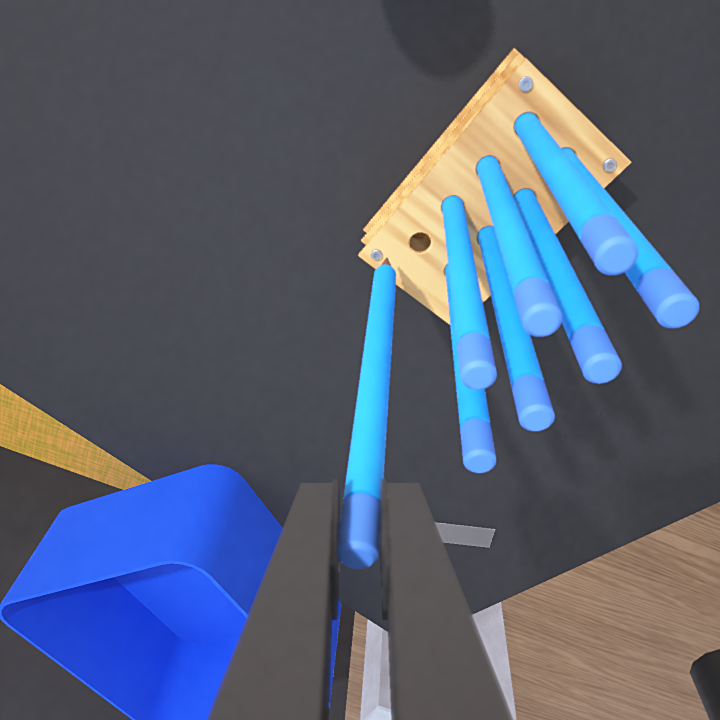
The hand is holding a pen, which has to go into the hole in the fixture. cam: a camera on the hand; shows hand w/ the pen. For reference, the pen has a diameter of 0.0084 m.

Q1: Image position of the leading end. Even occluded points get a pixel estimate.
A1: [386, 258]
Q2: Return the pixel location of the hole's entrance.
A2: [420, 243]
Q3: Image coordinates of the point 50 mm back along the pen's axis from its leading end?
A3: [380, 321]
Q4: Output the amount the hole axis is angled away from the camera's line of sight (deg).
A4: 22.9 degrees
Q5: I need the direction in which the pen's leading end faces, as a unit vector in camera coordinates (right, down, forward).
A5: [0.08, -0.56, 0.82]
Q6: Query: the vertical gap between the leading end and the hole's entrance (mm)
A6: 10 mm
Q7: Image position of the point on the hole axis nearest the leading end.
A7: [420, 253]
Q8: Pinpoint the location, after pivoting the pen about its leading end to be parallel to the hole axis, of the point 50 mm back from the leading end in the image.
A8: [380, 322]
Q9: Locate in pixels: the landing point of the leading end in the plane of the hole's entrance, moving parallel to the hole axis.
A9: [387, 248]
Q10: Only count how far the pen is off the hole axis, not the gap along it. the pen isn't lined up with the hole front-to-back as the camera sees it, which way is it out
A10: back, away from the camera
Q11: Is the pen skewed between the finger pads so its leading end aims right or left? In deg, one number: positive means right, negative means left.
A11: 4.6
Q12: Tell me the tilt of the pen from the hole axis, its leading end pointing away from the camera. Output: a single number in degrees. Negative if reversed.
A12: 0.2
